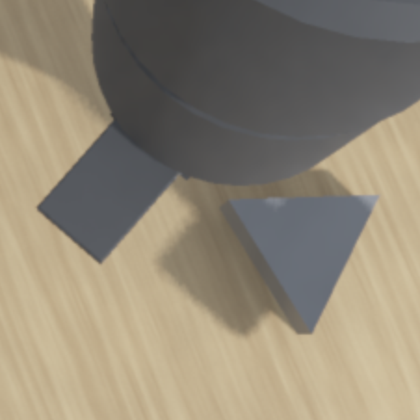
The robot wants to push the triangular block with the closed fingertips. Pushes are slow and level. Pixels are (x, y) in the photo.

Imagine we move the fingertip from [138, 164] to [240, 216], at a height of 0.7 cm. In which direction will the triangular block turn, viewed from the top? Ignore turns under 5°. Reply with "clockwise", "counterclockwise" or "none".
none
